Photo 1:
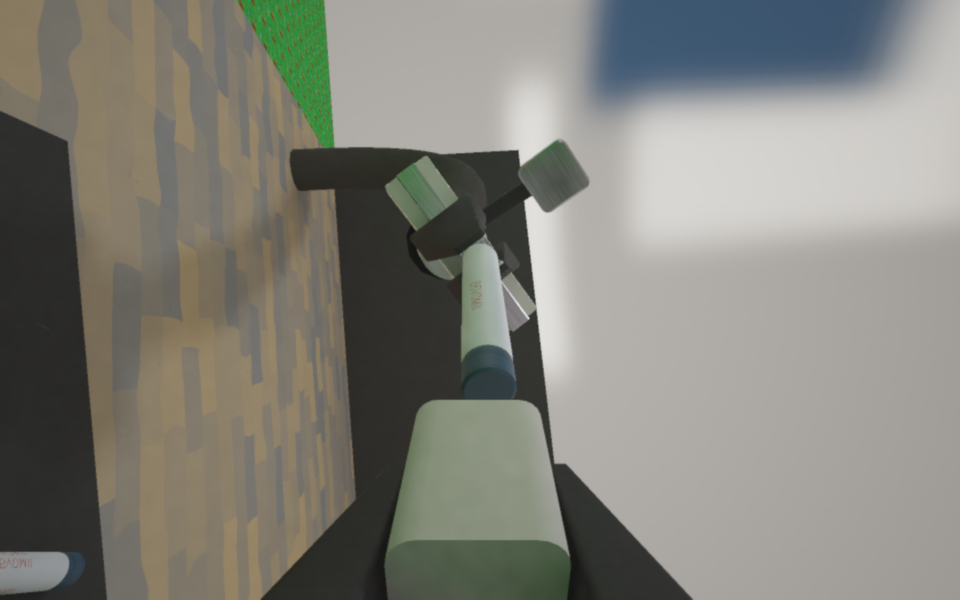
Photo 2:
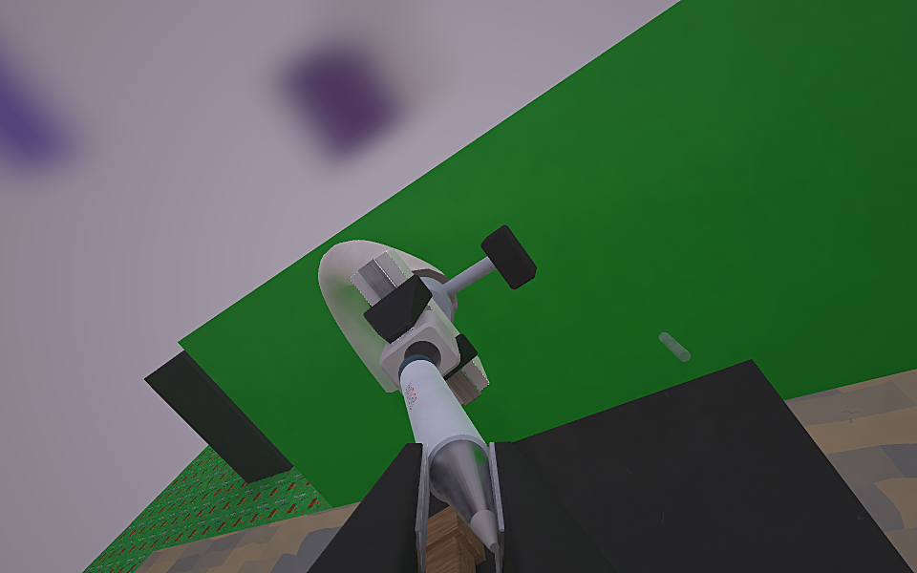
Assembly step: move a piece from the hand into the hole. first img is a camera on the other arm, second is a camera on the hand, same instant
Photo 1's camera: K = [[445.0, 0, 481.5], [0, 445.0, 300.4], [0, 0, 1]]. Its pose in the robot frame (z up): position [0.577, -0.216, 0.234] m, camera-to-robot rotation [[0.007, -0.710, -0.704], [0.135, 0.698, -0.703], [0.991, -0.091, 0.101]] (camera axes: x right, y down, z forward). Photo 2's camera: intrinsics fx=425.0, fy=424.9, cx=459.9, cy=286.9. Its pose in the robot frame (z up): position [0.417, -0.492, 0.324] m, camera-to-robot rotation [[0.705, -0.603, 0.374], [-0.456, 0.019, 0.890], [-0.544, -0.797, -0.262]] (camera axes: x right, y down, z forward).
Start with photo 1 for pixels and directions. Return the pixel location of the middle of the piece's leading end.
(489,391)
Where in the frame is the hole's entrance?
(479,452)
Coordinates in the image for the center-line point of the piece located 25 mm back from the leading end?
(485,345)
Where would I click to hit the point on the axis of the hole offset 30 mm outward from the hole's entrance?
(479,389)
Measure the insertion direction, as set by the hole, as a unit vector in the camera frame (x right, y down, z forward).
[0.00, 0.37, -0.93]
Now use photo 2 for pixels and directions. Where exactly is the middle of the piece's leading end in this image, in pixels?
(417,372)
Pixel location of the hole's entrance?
(422,359)
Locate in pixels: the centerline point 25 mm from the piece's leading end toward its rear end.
(423,386)
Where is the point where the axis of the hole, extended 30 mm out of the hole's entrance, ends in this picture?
(421,376)
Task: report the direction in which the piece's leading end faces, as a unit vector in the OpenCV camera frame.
[-0.21, -0.05, 0.98]
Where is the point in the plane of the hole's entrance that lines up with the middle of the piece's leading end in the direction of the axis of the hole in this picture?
(418,355)
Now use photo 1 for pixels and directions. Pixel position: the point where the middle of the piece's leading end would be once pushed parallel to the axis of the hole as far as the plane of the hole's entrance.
(491,454)
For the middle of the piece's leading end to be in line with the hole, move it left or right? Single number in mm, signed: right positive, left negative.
-3.0
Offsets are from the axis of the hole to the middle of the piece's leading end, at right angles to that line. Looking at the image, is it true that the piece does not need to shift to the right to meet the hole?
Yes
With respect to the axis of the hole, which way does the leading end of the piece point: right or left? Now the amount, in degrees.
right, 1.5 degrees
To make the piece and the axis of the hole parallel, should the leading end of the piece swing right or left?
left
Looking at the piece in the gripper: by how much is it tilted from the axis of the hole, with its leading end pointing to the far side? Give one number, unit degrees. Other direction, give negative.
8.6
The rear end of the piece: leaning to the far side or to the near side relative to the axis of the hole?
near side
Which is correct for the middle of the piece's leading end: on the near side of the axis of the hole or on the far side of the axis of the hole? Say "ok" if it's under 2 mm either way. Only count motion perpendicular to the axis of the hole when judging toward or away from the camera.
ok
